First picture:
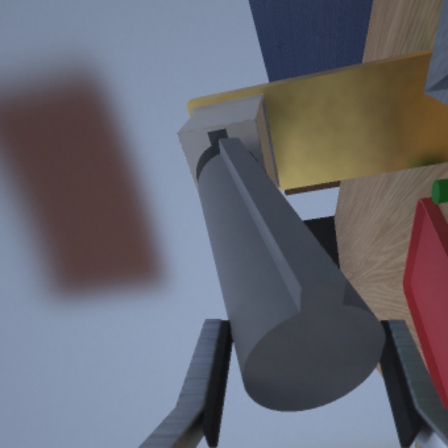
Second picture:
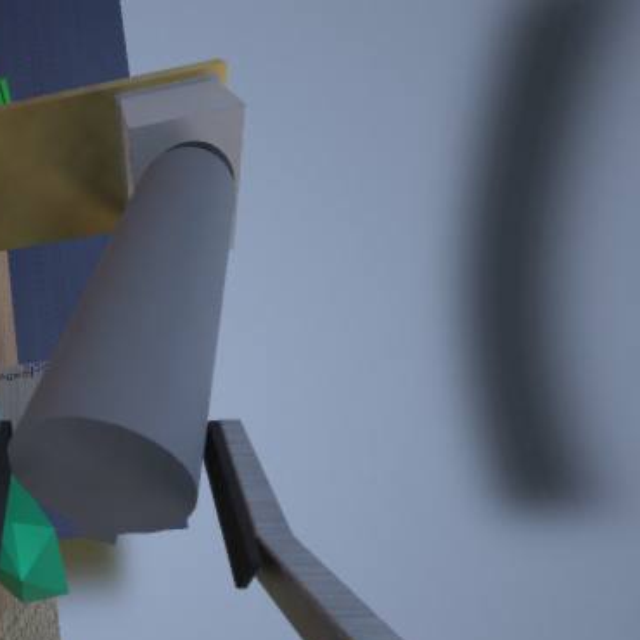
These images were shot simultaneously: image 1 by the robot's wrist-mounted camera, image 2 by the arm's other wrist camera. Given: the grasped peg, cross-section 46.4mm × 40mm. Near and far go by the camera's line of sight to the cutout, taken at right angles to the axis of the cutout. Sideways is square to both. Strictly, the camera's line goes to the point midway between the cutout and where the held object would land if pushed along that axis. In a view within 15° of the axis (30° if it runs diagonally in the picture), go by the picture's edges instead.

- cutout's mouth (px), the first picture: [230, 178]
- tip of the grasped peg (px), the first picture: [233, 189]
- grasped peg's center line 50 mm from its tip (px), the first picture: [250, 225]
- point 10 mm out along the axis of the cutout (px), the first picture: [227, 185]
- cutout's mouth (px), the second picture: [186, 194]
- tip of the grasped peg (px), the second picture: [183, 202]
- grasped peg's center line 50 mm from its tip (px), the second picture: [164, 264]
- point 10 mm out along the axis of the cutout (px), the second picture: [190, 203]
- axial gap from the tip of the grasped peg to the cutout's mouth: 11.9 mm
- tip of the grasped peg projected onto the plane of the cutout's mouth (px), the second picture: [178, 191]
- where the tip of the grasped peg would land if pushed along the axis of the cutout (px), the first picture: [236, 181]
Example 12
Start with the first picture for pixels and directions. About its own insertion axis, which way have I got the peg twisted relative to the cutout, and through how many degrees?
Clockwise, through 10 degrees.
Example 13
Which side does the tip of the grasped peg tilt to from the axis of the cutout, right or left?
left
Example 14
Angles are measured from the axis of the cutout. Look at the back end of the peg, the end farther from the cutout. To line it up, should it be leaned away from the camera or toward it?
Away
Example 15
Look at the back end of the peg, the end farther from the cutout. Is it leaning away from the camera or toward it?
Toward it
